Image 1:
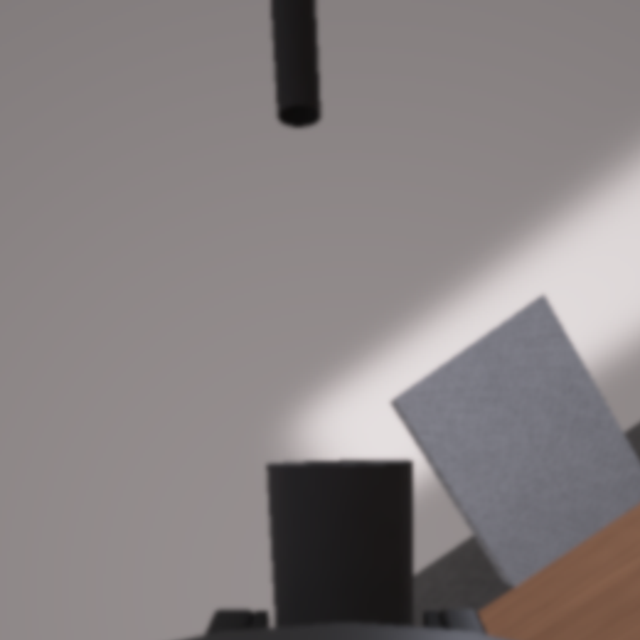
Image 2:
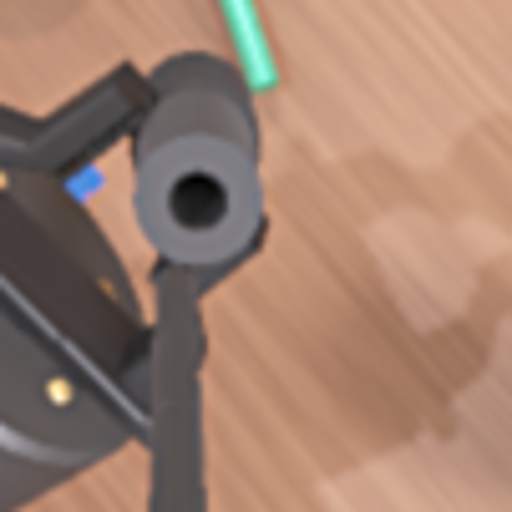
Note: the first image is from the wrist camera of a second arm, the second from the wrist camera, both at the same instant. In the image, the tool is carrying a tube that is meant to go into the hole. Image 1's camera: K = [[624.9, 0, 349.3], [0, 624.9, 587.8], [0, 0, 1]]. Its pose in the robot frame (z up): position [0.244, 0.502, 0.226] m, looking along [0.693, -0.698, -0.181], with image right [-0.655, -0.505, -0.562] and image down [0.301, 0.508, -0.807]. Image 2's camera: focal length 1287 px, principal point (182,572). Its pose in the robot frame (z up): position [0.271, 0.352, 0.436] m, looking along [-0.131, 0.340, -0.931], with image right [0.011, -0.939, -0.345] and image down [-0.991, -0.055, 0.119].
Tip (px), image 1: (299,116)
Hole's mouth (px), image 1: (340,462)
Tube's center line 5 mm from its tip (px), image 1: (296,72)
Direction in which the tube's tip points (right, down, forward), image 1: [0.04, 0.98, 0.22]
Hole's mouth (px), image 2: (198,201)
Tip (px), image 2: (176,286)
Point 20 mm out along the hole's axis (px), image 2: (199,241)
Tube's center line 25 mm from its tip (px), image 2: (176,356)
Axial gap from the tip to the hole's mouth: 44.9 mm
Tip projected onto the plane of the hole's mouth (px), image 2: (176,188)
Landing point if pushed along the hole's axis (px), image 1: (312,463)

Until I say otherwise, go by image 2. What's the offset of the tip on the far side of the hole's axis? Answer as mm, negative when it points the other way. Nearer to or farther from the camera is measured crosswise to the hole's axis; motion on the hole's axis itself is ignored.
-2.3

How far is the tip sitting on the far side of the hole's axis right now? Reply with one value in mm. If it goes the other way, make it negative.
-2.3

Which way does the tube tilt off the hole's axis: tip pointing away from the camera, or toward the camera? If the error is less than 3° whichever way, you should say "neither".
neither

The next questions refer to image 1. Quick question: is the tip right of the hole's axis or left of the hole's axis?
Left

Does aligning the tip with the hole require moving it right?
Yes
